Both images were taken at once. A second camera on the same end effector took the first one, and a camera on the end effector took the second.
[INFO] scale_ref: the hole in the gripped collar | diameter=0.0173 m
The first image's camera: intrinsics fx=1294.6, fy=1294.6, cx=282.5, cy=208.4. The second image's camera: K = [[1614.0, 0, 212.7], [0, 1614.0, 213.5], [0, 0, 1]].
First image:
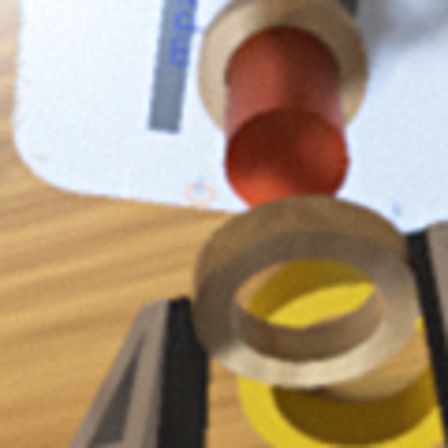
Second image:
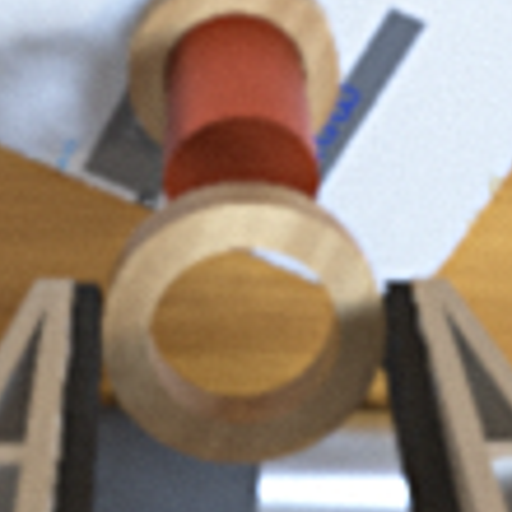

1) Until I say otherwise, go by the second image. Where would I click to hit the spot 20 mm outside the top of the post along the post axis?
[249, 292]

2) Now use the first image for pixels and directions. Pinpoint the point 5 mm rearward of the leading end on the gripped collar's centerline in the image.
[306, 307]

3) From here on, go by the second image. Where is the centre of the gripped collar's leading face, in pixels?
[240, 311]

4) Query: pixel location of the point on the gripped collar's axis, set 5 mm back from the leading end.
[243, 334]

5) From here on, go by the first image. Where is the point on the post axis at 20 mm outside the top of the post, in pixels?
[290, 247]

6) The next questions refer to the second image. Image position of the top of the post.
[242, 185]

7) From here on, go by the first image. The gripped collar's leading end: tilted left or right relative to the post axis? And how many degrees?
1° left

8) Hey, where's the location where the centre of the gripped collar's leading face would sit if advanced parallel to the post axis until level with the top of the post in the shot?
[297, 168]

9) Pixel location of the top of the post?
[286, 163]

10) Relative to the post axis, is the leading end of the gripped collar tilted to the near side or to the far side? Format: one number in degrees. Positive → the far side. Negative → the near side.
-11

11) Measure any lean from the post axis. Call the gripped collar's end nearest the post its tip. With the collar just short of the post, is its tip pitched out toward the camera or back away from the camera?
Out toward the camera

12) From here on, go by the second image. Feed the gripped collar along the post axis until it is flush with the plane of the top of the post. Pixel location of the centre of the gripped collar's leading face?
[231, 176]

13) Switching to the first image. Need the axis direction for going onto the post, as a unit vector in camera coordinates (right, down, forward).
[-0.02, -0.53, 0.85]

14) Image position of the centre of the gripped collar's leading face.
[303, 275]
